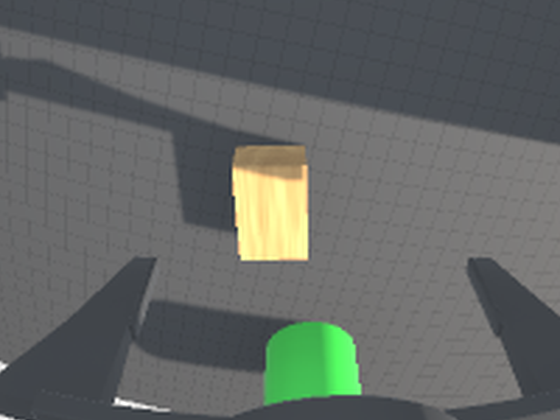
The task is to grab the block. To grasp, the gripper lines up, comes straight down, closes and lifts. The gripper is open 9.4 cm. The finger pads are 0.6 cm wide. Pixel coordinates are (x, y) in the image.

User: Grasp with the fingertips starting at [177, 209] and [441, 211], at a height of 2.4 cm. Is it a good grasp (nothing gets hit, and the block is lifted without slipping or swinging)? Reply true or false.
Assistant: false
